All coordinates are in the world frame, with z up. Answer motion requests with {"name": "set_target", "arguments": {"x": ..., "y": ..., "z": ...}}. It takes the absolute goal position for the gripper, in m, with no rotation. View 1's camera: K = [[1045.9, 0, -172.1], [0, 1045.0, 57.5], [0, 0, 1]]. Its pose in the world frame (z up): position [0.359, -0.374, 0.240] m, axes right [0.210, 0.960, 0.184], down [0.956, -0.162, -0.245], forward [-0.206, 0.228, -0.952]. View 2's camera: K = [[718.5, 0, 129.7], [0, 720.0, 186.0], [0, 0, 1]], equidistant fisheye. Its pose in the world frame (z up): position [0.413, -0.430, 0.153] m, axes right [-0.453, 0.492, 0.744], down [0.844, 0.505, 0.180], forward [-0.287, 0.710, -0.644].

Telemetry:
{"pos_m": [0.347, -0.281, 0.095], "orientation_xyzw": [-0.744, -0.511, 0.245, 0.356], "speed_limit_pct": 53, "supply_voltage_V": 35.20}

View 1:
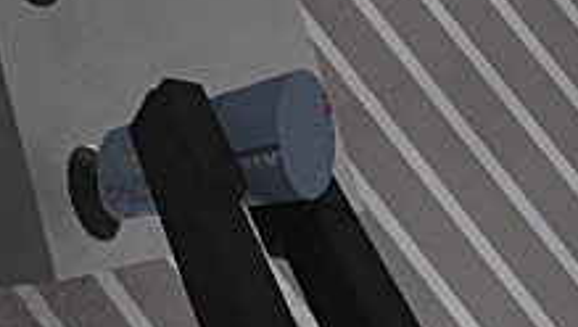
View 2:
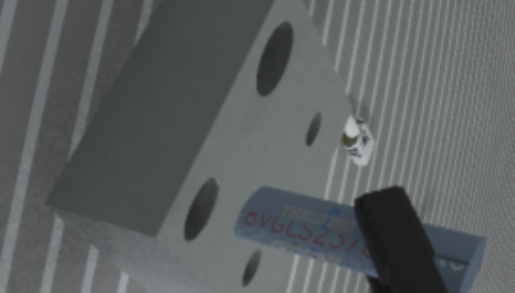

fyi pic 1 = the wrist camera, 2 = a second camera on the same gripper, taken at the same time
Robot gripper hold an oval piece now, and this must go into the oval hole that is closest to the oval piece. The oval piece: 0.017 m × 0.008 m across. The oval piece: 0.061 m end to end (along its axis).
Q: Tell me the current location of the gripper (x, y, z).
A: [0.347, -0.281, 0.095]

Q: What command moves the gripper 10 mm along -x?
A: {"name": "set_target", "arguments": {"x": 0.337, "y": -0.281, "z": 0.095}}

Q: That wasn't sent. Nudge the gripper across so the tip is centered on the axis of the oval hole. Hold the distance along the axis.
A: {"name": "set_target", "arguments": {"x": 0.349, "y": -0.278, "z": 0.095}}
